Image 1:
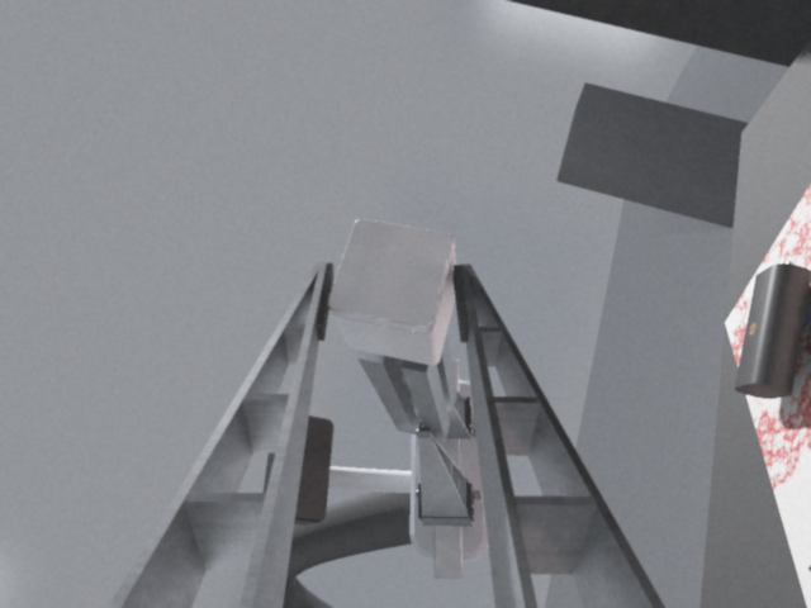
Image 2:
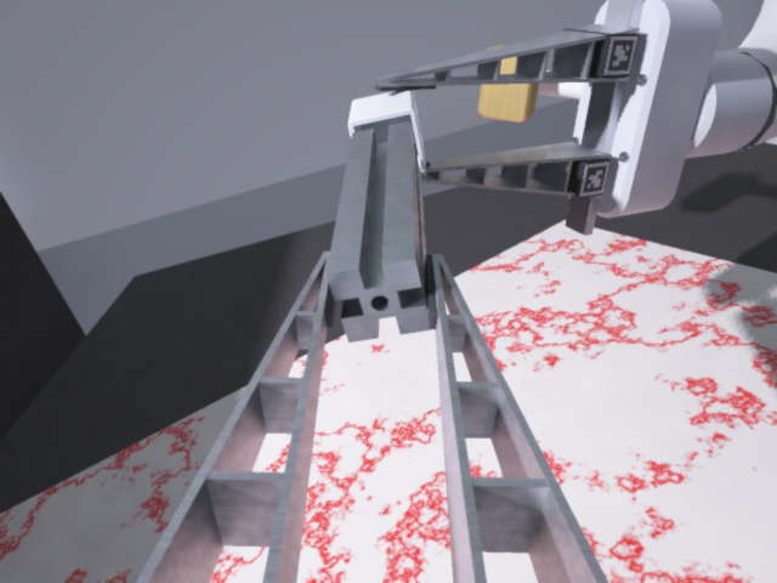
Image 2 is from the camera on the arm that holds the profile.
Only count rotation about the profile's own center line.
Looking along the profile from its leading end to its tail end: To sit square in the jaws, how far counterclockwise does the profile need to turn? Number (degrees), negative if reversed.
14
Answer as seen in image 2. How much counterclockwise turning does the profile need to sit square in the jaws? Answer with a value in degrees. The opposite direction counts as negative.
-14
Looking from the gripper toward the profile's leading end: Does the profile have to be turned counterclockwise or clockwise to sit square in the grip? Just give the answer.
Clockwise
